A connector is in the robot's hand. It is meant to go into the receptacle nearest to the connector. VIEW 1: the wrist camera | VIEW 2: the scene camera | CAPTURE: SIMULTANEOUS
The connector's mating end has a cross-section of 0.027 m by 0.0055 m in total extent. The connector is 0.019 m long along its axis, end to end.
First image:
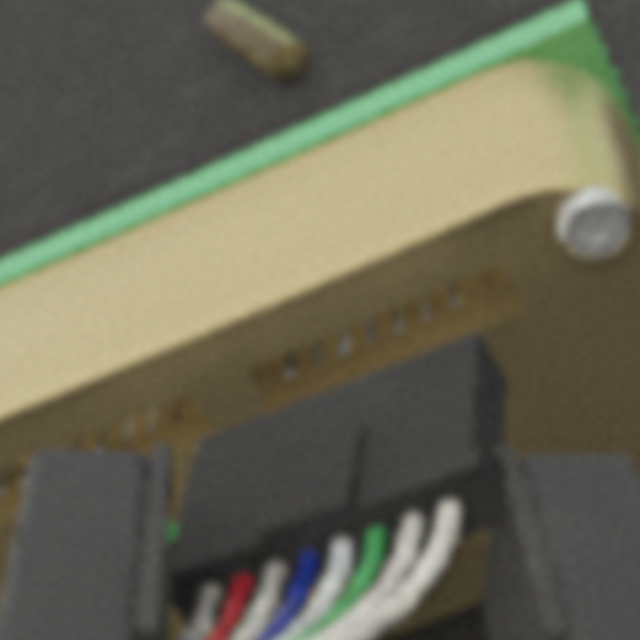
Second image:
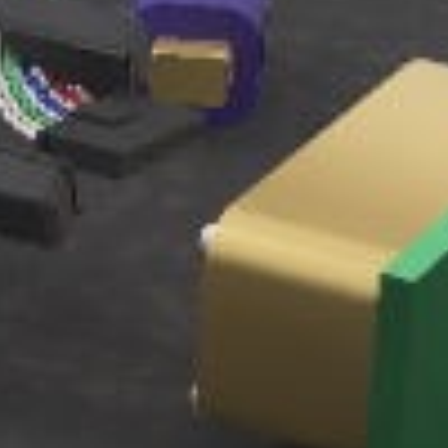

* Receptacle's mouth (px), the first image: [385, 340]
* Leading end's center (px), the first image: [349, 408]
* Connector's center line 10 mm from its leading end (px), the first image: [338, 482]
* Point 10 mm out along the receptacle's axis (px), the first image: [385, 393]
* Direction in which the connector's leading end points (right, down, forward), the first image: [0.14, -0.42, 0.90]
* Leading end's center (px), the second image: [164, 146]
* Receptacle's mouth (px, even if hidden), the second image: [274, 211]
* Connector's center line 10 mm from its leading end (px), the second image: [119, 134]
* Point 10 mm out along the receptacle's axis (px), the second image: [224, 197]
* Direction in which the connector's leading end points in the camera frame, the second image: [0.80, 0.22, -0.56]
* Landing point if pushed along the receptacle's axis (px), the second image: [276, 176]
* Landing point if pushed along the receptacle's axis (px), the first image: [352, 285]
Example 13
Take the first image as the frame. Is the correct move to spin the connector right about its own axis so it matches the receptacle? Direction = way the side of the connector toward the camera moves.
Yes
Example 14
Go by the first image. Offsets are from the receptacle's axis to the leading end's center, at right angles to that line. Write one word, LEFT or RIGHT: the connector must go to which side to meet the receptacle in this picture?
RIGHT
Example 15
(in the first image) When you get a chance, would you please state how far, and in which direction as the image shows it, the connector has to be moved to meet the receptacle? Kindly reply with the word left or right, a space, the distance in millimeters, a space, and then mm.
right 3.2 mm
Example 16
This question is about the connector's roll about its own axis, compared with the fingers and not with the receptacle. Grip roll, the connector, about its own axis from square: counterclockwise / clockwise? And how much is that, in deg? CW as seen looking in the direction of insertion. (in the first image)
32 degrees counterclockwise
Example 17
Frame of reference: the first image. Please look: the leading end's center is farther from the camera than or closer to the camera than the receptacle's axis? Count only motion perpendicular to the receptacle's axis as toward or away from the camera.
Closer
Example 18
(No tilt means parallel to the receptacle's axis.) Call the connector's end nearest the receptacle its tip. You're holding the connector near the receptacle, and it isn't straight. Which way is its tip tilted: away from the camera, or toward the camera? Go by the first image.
toward
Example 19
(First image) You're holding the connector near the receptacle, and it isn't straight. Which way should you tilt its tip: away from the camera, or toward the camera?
away
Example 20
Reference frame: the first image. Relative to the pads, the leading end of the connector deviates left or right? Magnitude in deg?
8 degrees right
